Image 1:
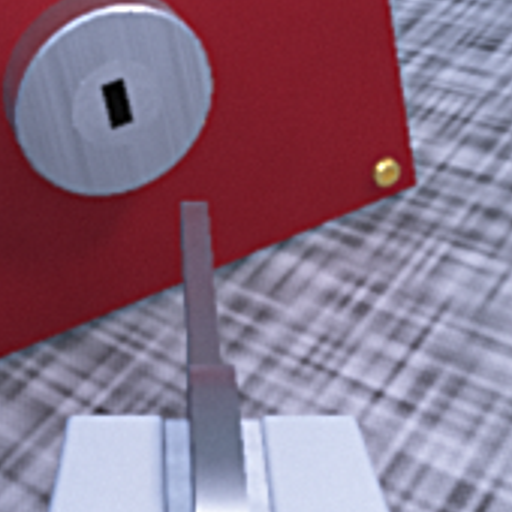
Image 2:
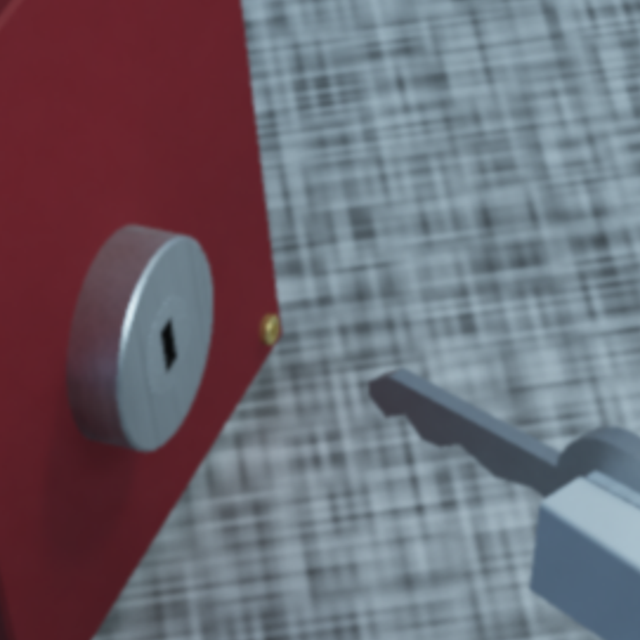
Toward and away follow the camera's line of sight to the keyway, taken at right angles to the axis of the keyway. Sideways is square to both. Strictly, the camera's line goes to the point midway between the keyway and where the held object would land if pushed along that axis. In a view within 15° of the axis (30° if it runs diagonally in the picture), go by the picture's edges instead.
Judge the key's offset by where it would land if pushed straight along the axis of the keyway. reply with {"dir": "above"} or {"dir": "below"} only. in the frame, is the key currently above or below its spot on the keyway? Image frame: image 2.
{"dir": "above"}
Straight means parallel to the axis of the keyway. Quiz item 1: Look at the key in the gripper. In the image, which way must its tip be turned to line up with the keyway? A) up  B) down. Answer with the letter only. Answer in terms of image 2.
B
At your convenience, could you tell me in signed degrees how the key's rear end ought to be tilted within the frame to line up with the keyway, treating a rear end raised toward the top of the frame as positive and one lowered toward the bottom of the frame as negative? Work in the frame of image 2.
+14°
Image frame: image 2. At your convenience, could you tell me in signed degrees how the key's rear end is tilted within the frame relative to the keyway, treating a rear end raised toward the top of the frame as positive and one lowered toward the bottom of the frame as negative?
-14°
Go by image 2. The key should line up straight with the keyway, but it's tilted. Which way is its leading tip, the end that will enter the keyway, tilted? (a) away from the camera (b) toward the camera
a
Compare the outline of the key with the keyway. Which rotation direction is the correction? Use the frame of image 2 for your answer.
Counterclockwise
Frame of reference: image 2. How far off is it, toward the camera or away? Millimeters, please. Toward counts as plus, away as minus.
+0.9 mm
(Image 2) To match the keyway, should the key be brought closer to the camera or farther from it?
Farther
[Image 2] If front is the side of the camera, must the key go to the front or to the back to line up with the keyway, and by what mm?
To the back, 0.9 mm.
